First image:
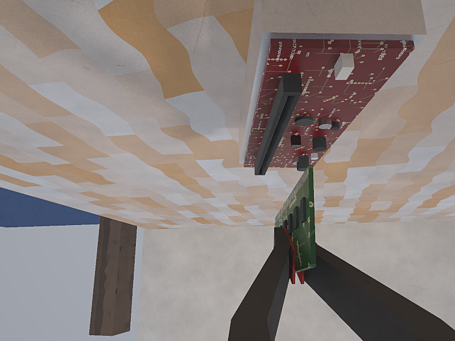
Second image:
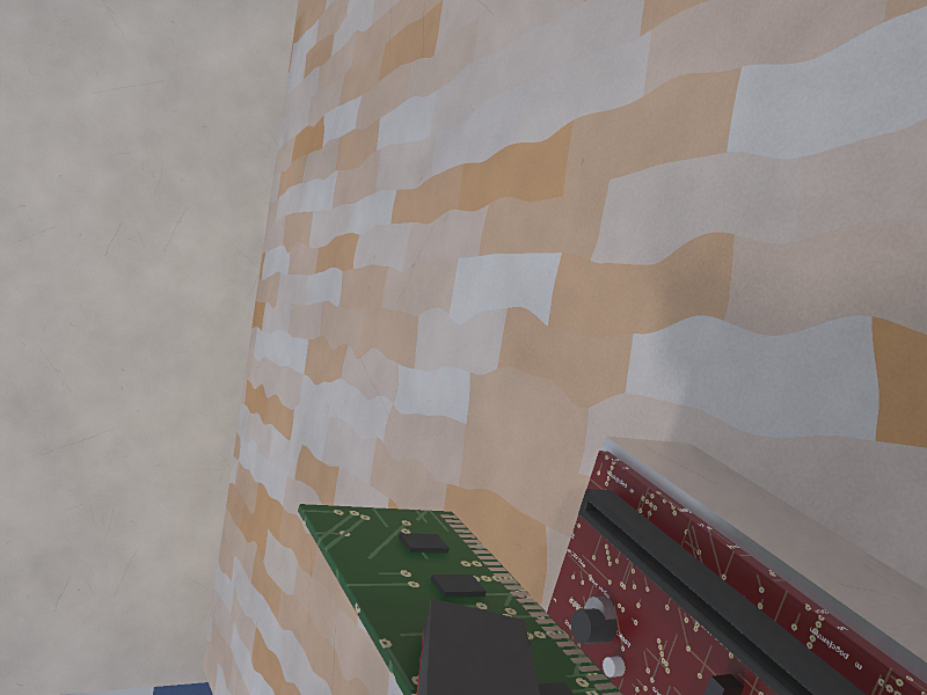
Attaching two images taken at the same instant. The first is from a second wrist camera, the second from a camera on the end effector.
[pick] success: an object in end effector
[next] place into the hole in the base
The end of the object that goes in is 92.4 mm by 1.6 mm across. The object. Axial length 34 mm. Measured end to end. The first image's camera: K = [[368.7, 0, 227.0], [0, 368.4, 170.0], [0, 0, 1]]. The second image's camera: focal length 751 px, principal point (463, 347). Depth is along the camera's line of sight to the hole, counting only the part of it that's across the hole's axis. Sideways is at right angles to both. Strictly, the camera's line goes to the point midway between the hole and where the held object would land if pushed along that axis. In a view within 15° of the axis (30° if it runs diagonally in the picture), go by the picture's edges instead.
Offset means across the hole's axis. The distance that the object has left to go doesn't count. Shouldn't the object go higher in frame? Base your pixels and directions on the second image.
No

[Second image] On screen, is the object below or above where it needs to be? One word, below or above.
above

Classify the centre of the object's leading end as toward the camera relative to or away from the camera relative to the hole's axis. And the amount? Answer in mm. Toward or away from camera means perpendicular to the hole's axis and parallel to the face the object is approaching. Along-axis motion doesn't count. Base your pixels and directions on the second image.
17 mm away

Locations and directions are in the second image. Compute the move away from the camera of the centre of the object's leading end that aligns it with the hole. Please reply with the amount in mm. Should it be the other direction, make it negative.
-17

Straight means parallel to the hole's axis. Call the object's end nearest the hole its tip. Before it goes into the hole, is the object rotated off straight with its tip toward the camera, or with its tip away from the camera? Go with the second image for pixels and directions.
It's rotated with its tip away from the camera.

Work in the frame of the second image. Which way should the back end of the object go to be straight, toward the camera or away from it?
Away from the camera, by 3.3°.

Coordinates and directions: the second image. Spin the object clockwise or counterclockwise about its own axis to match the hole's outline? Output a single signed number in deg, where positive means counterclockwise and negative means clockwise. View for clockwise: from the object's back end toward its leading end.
-1.3

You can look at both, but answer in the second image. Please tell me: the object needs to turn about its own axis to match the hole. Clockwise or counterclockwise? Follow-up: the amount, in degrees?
1.3° clockwise
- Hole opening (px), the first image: (271, 146)
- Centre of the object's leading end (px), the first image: (289, 198)
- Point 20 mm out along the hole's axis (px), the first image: (273, 190)
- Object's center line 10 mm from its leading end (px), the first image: (289, 219)
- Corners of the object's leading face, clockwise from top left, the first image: (306, 167), (311, 167), (278, 216), (275, 216)
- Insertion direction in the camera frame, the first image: [0.00, -0.96, 0.28]
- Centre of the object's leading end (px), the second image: (581, 654)
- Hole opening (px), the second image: (756, 655)
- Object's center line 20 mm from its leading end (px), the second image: (476, 662)
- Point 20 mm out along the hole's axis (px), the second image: (658, 664)
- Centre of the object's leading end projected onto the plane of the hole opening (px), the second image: (674, 646)
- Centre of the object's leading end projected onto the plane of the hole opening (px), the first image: (287, 156)
